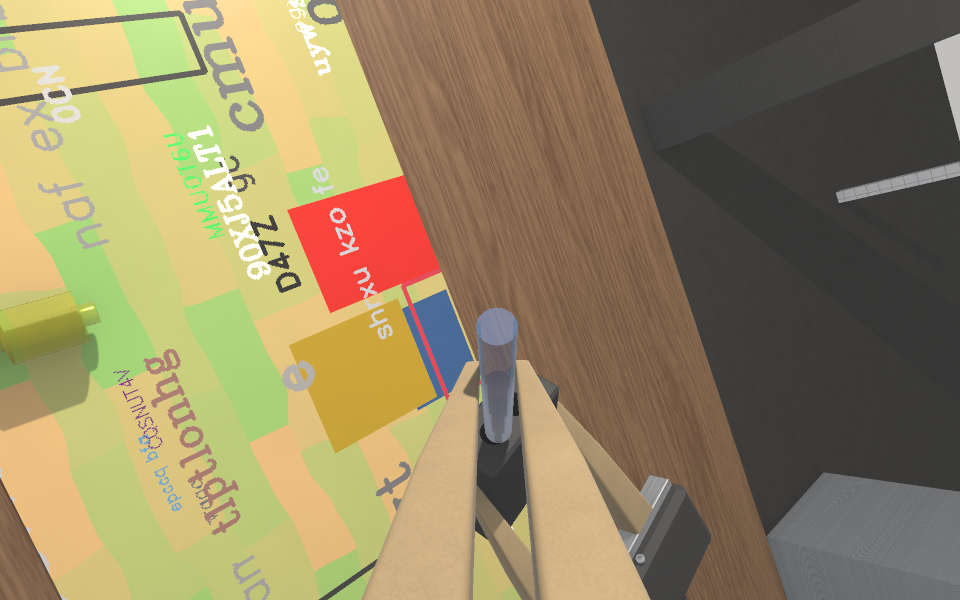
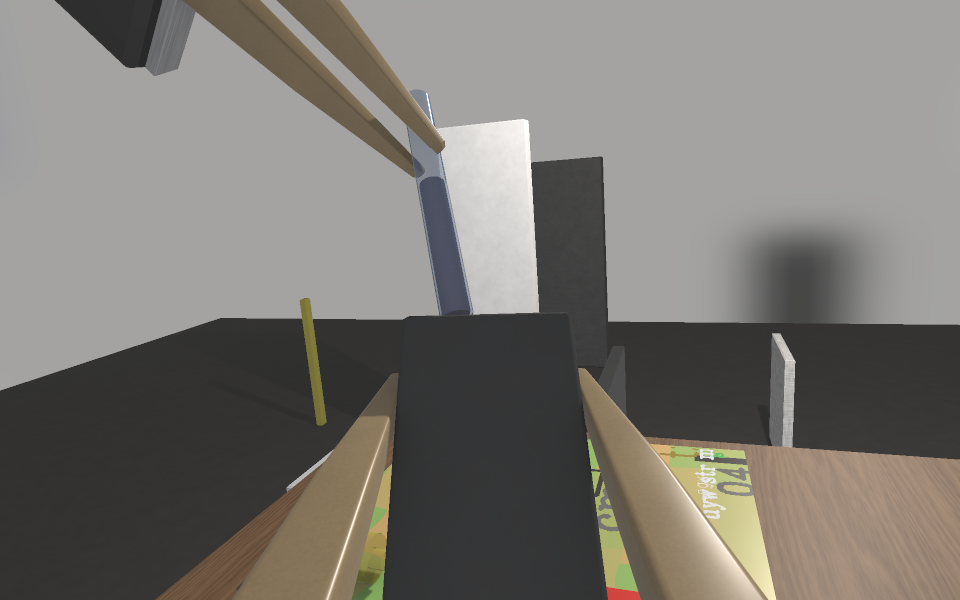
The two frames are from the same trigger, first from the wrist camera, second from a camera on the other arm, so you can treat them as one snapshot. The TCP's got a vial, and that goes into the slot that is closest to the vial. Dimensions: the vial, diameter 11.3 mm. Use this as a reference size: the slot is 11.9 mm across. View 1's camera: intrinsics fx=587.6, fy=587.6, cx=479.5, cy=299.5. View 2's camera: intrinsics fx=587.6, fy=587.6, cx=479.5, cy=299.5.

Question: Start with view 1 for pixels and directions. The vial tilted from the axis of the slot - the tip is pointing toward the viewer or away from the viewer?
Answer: away
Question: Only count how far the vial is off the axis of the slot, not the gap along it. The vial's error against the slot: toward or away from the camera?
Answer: Toward
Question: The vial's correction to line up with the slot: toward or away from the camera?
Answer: Away
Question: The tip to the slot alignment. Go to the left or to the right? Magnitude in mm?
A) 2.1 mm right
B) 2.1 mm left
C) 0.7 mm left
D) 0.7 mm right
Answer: B
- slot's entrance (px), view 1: [493, 432]
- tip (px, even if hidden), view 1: [498, 430]
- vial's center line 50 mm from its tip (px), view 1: [497, 390]
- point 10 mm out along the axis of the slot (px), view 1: [492, 420]
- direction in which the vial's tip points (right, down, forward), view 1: [0.03, 0.47, 0.88]
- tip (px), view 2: [457, 317]
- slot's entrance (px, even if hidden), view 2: [456, 332]
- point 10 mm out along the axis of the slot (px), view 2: [457, 307]
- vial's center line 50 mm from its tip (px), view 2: [434, 198]
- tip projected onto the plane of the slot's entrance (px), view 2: [457, 328]
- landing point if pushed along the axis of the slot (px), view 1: [498, 435]
